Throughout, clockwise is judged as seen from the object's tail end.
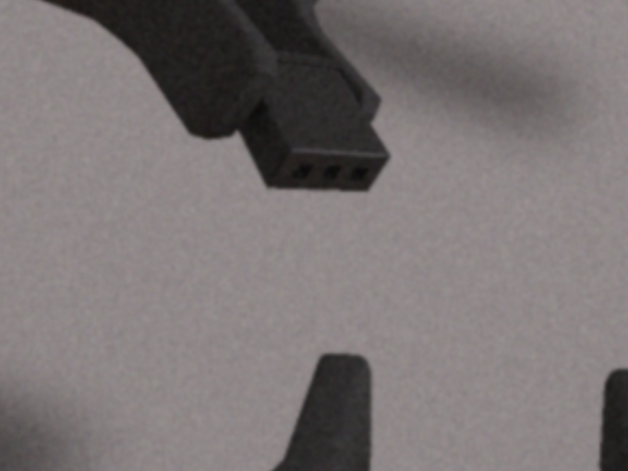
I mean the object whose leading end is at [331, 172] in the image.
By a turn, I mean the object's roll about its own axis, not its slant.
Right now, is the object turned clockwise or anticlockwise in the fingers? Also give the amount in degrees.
16° clockwise
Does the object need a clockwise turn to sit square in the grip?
No
